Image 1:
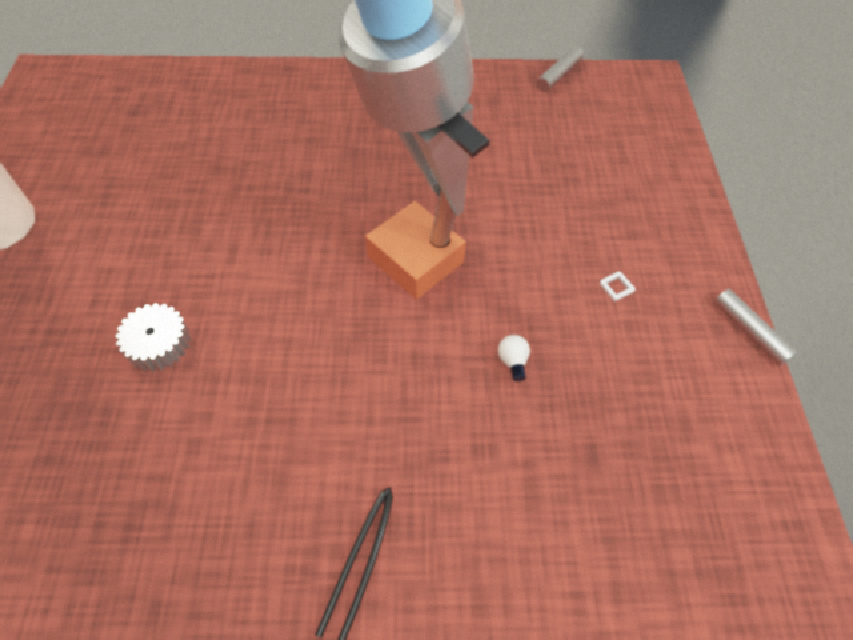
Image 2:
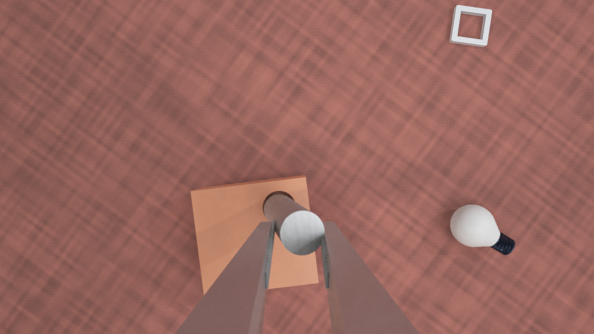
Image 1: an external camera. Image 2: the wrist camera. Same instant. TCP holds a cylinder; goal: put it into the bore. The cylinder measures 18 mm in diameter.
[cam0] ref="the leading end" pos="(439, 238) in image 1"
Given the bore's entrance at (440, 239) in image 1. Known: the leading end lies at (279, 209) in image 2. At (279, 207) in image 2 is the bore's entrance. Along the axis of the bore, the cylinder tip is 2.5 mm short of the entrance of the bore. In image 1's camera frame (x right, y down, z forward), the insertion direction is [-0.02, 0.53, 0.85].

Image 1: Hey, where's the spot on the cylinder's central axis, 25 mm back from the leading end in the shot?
(443, 223)
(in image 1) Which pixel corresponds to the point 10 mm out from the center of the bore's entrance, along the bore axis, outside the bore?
(440, 232)
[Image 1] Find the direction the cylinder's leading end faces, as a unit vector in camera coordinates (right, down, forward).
[-0.12, 0.41, 0.90]
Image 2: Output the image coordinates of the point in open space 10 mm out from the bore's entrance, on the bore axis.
(278, 209)
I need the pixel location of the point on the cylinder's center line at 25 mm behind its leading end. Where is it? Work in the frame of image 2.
(284, 215)
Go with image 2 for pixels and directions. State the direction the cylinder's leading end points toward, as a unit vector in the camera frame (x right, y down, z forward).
[-0.16, -0.02, 0.99]
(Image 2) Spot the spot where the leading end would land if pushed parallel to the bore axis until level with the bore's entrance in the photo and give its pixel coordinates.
(279, 208)
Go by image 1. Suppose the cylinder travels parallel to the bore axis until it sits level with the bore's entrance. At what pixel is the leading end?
(439, 240)
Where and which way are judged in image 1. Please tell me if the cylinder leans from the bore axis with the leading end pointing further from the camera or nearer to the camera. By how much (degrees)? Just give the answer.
Further, 7°
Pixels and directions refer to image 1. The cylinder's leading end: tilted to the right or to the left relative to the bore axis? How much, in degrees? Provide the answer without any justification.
Left, 6°
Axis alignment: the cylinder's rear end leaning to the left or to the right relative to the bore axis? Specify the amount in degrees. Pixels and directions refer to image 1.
Right, 6°
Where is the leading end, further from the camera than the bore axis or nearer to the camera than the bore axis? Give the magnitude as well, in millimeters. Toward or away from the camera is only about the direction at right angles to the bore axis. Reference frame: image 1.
Nearer, 1 mm
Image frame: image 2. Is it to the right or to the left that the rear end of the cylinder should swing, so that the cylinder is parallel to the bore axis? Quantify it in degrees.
Left, 9°
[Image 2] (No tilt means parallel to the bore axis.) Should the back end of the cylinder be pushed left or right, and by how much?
Left, 9°
